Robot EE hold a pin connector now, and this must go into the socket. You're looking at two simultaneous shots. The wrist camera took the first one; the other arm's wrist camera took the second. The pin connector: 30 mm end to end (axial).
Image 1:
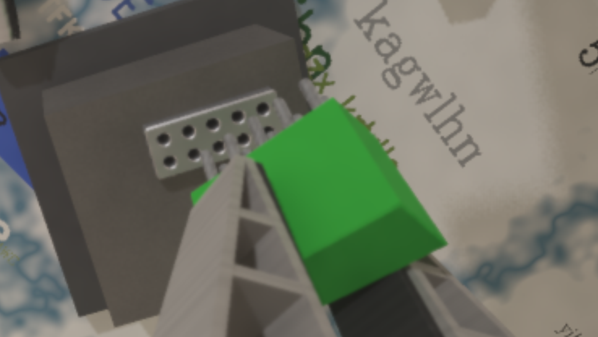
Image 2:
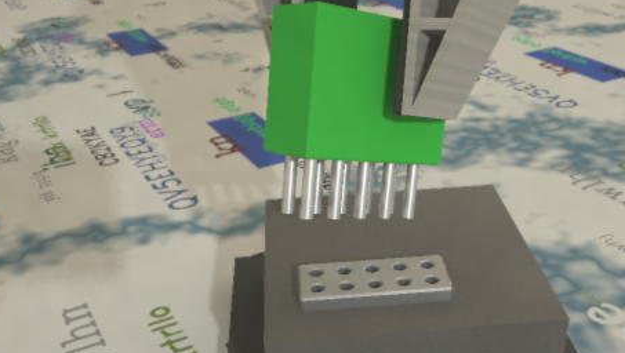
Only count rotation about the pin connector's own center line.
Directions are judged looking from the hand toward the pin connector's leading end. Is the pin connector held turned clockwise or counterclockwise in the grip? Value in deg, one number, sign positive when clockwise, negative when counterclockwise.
19.2

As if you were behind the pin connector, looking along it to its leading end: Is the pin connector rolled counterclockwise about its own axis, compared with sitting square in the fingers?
no

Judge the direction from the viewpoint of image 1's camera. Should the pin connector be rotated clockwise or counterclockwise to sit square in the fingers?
counterclockwise
